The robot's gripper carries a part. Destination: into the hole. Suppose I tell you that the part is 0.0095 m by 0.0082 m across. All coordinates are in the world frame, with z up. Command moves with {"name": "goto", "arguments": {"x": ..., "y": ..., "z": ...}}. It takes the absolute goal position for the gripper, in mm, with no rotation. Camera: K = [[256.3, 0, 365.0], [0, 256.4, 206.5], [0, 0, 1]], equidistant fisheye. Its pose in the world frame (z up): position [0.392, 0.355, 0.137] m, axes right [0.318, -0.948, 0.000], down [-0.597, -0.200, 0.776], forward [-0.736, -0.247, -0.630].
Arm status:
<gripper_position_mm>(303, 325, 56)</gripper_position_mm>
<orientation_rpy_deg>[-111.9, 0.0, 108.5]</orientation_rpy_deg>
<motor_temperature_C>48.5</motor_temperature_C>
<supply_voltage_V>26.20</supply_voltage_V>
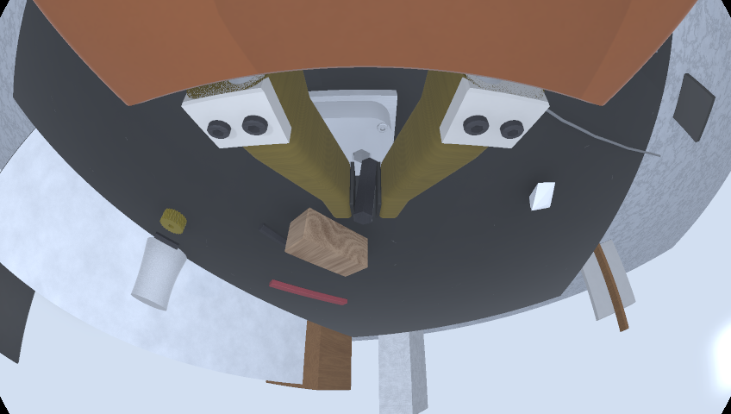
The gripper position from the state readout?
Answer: (303, 325, 56)

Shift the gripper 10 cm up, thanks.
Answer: {"name": "goto", "arguments": {"x": 303, "y": 325, "z": 156}}
